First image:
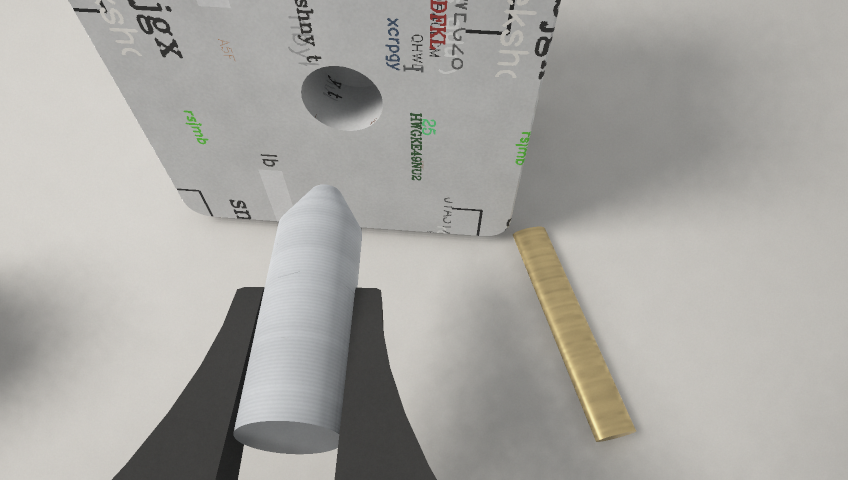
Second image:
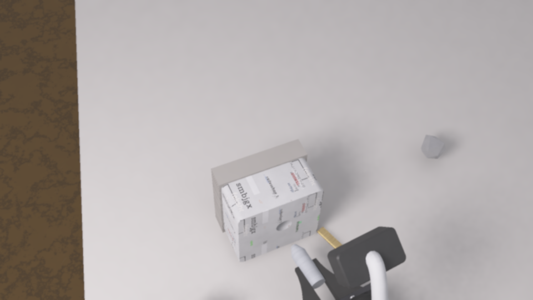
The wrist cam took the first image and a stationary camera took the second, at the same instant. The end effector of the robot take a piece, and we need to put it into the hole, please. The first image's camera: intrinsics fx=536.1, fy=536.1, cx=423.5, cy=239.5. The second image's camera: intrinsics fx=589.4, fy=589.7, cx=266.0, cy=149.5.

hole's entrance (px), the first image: (342, 100)
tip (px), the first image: (326, 195)
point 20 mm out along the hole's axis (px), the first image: (325, 165)
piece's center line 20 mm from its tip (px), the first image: (313, 276)
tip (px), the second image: (293, 246)
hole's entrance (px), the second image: (284, 225)
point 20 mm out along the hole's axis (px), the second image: (292, 241)
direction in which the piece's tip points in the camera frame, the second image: [-0.48, -0.69, 0.55]
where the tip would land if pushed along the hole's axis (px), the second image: (284, 227)
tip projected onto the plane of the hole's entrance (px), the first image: (345, 116)

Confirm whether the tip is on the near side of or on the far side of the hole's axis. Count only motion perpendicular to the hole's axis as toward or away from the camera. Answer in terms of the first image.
far side

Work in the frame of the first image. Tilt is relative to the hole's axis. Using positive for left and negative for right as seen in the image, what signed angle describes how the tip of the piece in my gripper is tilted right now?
4°

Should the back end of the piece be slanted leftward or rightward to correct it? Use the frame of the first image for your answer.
It should be slanted leftward.

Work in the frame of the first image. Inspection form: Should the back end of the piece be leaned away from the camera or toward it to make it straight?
The back end should be leaned 4° away from the camera.

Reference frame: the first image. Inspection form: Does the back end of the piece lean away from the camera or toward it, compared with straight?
The back end leans 4° toward the camera.

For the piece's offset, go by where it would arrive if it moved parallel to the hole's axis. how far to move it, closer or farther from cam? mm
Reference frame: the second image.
closer, 4.6 mm

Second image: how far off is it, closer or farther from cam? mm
farther, 4.6 mm
